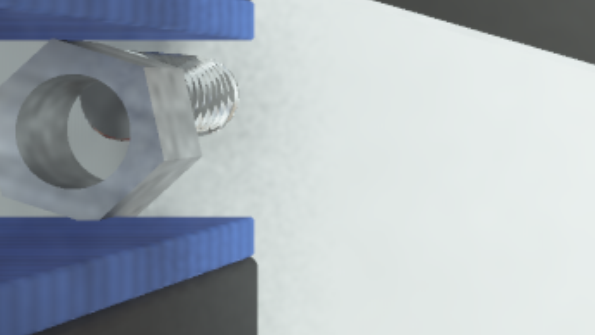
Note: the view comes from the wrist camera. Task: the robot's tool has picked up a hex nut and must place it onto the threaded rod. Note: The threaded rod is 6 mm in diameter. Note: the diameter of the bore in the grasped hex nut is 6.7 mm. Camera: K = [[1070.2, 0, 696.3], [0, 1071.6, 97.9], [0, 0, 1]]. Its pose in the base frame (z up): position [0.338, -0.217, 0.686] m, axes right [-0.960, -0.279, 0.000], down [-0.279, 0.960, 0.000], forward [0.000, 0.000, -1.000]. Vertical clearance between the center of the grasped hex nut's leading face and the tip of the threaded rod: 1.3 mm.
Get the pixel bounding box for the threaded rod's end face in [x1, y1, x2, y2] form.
[78, 50, 167, 140]
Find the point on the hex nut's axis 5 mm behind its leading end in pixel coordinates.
[73, 131]
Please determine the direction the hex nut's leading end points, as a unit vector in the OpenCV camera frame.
[0.00, 0.00, 1.00]
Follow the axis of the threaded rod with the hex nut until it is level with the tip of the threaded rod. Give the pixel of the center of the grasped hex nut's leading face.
[130, 128]
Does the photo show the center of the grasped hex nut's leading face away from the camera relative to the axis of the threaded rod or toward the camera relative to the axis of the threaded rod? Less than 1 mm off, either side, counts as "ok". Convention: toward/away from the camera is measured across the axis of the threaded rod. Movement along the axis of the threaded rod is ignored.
ok
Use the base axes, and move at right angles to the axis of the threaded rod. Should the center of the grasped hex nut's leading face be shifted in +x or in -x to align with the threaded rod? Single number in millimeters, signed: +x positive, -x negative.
1
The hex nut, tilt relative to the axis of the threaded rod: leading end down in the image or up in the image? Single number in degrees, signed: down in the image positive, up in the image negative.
0
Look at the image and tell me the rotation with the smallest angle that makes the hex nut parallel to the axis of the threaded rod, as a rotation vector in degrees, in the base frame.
[0, 0, 0]
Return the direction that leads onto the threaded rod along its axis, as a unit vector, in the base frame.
[0.00, 0.00, -1.00]
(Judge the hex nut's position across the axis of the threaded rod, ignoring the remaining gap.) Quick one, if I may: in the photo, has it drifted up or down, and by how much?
Down, 2 mm
